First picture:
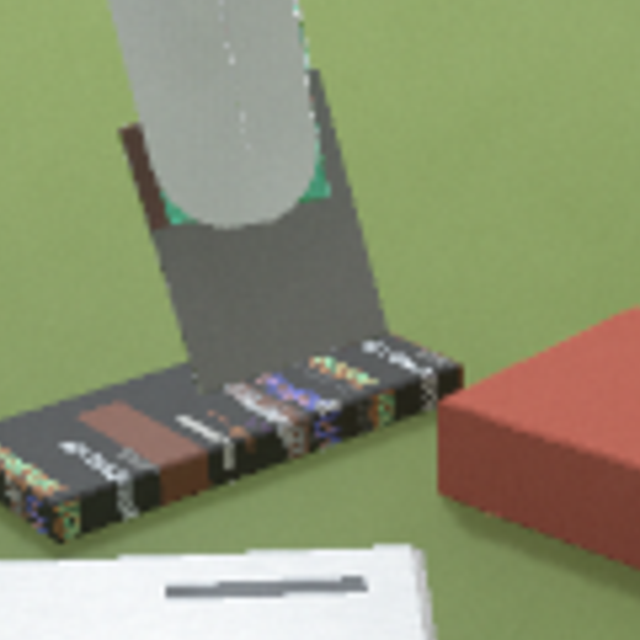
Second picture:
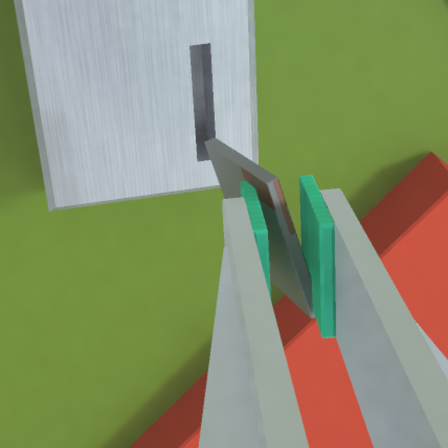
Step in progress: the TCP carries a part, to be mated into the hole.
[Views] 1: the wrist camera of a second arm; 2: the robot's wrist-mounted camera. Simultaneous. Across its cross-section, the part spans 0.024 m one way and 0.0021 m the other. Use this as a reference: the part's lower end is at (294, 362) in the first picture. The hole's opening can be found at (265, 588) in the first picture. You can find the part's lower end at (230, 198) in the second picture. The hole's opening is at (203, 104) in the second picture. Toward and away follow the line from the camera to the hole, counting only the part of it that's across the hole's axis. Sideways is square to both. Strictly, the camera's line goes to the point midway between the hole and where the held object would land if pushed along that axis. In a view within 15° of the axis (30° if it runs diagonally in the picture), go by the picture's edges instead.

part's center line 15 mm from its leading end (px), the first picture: (259, 242)
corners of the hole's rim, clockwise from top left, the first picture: (165, 584), (366, 576), (367, 592), (163, 601)
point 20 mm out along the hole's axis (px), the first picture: (257, 448)
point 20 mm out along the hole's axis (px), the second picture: (221, 146)
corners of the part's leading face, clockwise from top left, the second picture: (204, 141), (214, 137), (255, 253), (245, 257)
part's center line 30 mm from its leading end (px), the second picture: (290, 246)
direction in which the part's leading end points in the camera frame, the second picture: [-0.21, -0.31, 0.93]
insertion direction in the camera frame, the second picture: [-0.10, -0.54, 0.84]
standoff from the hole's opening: 31.4 mm
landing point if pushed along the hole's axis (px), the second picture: (201, 127)
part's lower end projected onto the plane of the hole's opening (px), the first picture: (304, 589)
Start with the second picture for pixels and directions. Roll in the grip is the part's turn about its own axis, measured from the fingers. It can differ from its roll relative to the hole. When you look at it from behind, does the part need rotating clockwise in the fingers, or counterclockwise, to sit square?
clockwise
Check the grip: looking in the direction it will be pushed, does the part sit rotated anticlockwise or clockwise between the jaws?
It sits rotated anticlockwise between the jaws.
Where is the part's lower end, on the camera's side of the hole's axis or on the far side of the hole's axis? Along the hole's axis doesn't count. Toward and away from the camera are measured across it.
far side
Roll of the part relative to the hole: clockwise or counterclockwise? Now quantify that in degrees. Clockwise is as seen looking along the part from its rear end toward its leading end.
counterclockwise, 13 degrees
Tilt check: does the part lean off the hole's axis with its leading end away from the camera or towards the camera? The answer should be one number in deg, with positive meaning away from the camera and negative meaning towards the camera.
+11
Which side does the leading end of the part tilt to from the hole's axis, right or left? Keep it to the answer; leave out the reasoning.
left
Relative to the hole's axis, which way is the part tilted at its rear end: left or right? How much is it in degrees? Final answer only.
right, 11 degrees
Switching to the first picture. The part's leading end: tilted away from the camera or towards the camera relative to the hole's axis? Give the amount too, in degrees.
towards, 8 degrees
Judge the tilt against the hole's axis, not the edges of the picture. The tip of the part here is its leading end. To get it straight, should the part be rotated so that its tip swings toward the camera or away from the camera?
Away from the camera
